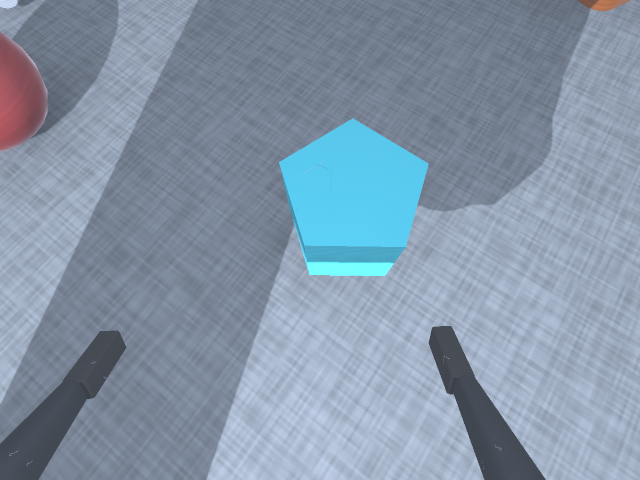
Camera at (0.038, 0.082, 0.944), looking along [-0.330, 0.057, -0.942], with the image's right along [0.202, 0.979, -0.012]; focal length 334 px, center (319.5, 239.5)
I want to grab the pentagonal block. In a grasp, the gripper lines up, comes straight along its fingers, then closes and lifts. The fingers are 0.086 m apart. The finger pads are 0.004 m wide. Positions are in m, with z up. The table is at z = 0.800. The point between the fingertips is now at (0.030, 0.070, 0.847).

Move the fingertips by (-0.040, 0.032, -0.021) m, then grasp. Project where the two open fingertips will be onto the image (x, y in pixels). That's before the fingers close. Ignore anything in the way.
(237, 218) and (461, 214)

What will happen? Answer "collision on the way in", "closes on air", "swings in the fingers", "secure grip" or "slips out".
secure grip

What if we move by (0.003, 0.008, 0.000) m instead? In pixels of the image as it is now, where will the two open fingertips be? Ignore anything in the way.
(152, 343) and (459, 339)

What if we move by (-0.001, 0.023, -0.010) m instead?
(216, 321) and (491, 317)
